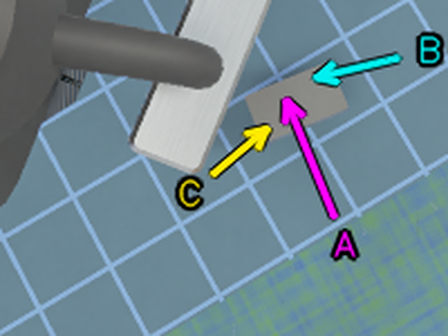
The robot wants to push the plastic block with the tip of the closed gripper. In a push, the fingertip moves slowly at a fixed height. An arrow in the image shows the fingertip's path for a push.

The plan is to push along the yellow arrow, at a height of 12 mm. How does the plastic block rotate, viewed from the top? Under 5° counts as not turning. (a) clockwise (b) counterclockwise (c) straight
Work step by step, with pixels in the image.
The push goes from (213, 173) to (266, 129).
In the image, it goes mostly right.
The center of mass is at (297, 103).
The push's line passes through the center of mass.
Pushing right, through the center of mass, slides it with almost no turn.
Answer: c
